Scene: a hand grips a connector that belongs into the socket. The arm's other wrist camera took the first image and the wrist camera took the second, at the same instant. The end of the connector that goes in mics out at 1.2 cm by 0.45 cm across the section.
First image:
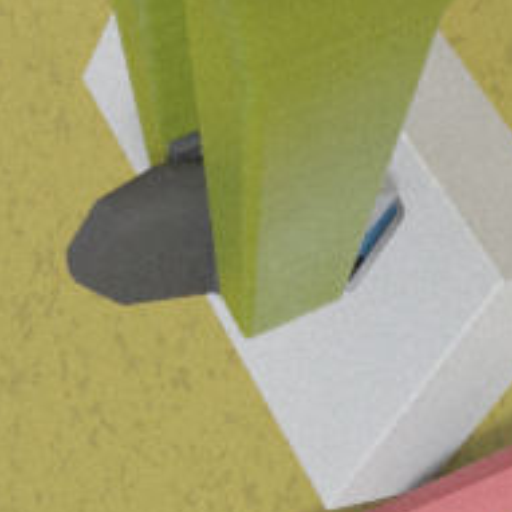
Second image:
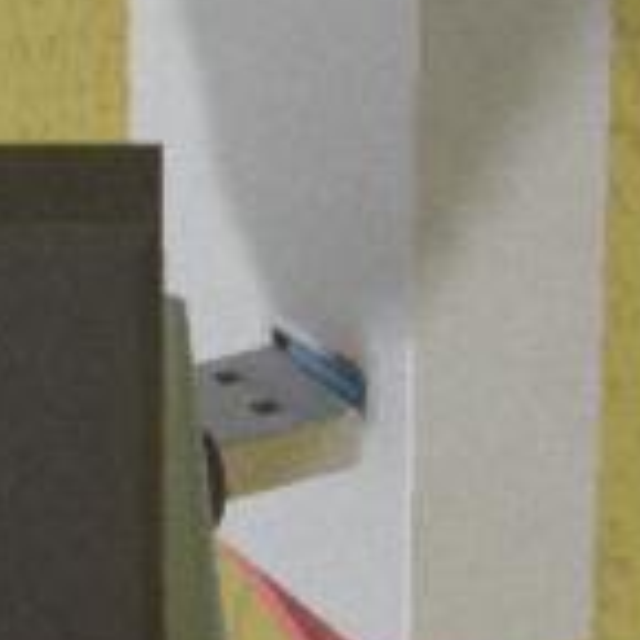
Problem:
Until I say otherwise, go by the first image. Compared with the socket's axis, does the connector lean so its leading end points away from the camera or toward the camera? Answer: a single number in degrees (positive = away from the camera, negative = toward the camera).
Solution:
2
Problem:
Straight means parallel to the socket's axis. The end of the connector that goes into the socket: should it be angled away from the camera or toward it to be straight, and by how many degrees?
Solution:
Toward the camera, 2°
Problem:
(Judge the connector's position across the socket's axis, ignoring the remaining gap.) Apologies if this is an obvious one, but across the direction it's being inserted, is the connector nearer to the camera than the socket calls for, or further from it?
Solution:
nearer
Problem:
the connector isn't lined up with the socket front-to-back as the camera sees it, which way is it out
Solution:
forward, toward the camera
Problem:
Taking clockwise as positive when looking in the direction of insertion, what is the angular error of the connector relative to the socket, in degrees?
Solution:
3°
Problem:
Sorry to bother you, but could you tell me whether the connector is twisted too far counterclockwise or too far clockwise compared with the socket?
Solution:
Clockwise
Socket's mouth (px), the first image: [363, 232]
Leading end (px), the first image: [364, 211]
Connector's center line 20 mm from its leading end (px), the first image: [222, 227]
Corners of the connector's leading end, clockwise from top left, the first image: [381, 160], [401, 192], [347, 260], [329, 229]
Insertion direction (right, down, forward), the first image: [0.80, -0.11, 0.58]
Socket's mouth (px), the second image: [313, 382]
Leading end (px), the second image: [316, 403]
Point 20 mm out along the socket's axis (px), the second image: [62, 436]
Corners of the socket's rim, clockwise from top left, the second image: [271, 323], [358, 380], [357, 445], [271, 384]
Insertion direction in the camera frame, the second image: [0.88, -0.11, 0.46]
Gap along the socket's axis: 2 mm
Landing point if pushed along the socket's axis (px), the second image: [338, 398]
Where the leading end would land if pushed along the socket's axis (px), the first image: [376, 210]
